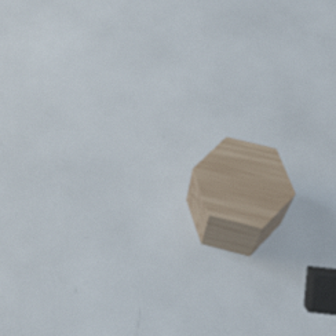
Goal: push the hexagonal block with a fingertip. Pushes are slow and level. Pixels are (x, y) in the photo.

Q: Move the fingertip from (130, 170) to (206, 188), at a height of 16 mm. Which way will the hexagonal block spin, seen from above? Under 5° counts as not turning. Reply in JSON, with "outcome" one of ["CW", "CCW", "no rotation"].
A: {"outcome": "no rotation"}
